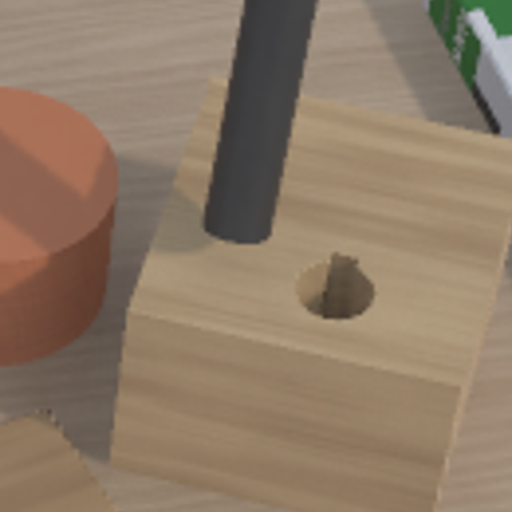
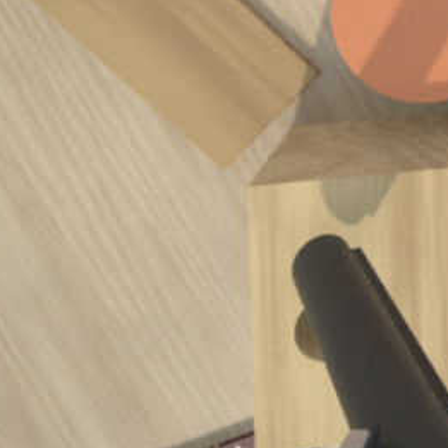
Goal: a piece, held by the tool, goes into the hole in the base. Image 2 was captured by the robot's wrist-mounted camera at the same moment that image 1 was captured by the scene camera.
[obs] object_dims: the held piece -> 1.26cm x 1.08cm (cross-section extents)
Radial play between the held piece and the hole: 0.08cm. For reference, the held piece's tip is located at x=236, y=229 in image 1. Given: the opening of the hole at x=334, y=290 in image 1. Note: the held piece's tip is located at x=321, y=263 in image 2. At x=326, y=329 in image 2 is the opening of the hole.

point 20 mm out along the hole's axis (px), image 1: x=351, y=199
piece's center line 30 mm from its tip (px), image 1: x=271, y=48
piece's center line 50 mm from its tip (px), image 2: x=397, y=422
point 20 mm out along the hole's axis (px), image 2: x=305, y=398
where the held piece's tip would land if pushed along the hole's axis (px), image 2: x=329, y=244
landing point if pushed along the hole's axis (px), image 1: x=231, y=262
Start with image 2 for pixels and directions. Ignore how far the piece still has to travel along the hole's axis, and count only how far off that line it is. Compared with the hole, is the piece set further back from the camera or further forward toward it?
Further forward
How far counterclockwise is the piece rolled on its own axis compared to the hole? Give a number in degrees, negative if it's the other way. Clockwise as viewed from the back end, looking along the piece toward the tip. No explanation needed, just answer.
-1.7
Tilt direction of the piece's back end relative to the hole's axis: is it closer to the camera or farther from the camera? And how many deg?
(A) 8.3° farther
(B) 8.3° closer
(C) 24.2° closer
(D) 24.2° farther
B
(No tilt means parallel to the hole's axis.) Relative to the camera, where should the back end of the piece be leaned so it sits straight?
Away from the camera
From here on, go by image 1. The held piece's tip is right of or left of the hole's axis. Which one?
left
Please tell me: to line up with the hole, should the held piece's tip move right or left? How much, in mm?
right, 16.5 mm
